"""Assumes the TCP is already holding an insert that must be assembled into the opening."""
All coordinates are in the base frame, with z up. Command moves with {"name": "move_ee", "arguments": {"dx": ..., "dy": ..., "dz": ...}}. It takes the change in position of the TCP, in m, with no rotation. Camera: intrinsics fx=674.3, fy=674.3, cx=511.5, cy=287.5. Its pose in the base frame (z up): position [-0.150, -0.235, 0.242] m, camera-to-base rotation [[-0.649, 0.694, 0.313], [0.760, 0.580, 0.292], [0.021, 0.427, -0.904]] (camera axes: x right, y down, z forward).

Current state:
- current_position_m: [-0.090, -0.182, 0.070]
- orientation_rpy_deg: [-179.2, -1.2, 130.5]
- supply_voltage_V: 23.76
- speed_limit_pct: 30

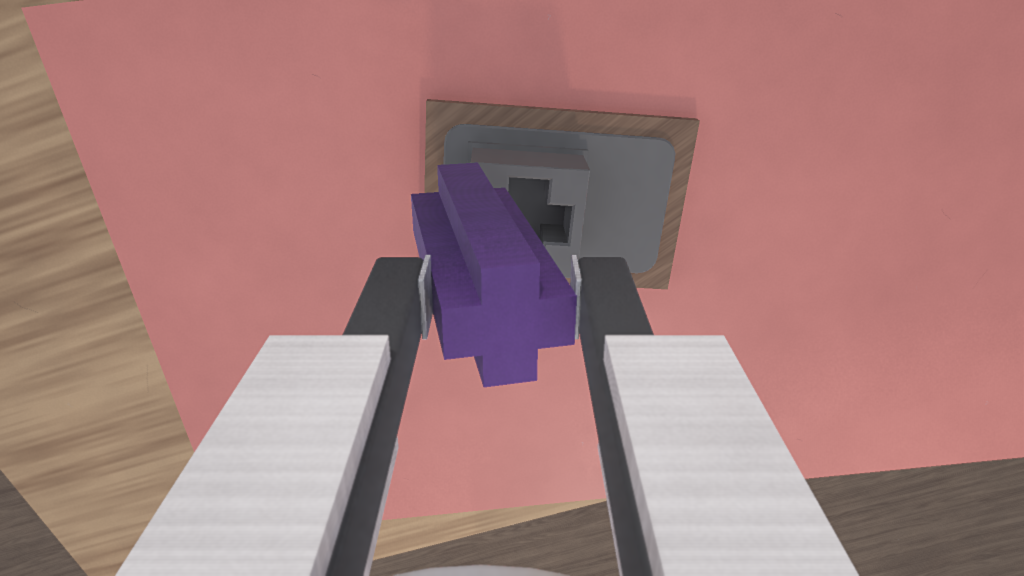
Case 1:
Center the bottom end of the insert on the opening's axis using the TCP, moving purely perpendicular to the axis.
{"name": "move_ee", "arguments": {"dx": -0.008, "dy": 0.027, "dz": 0.000}}
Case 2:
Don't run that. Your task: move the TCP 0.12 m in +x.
{"name": "move_ee", "arguments": {"dx": 0.120, "dy": 0.000, "dz": 0.000}}
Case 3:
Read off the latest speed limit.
30%
